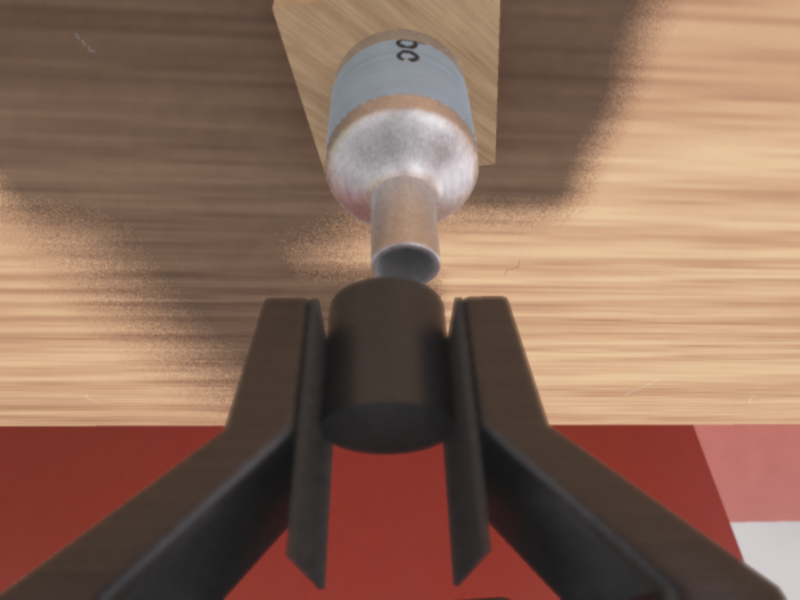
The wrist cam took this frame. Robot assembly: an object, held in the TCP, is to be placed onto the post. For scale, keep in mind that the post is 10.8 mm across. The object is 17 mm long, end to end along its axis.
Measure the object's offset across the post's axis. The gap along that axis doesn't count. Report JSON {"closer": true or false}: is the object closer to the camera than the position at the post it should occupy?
{"closer": true}
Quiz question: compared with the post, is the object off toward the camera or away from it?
Toward it
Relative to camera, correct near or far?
Far
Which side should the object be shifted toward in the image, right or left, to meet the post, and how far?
Right, 2.9 mm
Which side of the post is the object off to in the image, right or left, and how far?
Left, 2.9 mm
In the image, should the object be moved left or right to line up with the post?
Right
